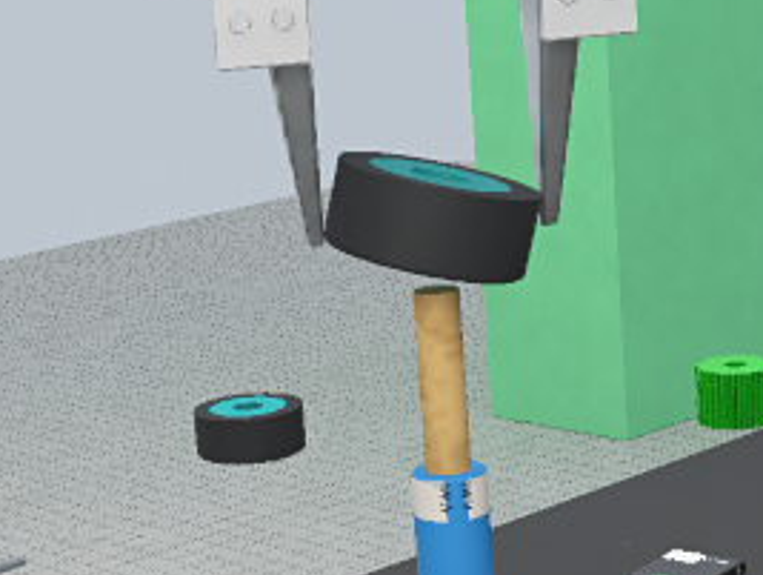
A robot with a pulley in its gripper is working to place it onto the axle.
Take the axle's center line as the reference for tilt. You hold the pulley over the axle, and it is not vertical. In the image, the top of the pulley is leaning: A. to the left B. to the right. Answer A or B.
B
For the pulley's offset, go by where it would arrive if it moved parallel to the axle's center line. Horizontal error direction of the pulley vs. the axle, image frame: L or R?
L
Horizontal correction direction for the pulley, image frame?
right
